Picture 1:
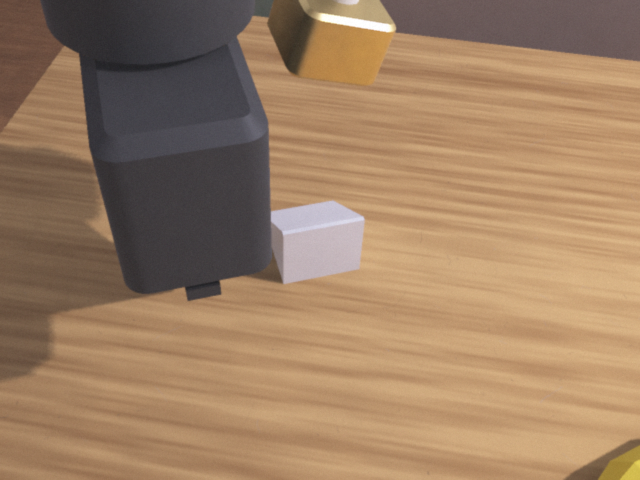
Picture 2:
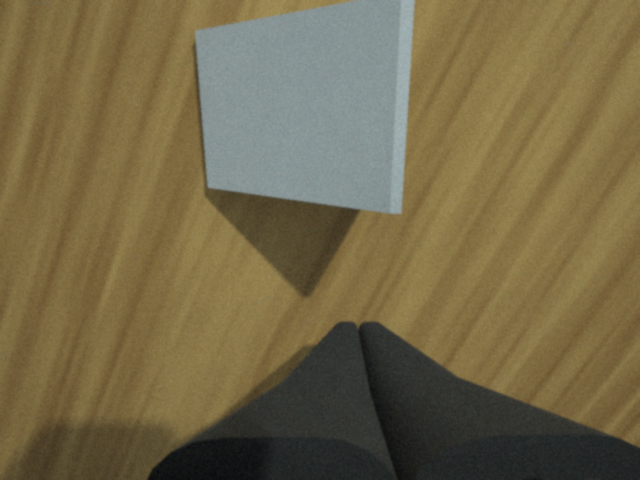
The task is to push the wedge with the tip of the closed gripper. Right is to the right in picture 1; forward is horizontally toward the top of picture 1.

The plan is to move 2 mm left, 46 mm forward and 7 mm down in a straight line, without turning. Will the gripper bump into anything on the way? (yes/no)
no
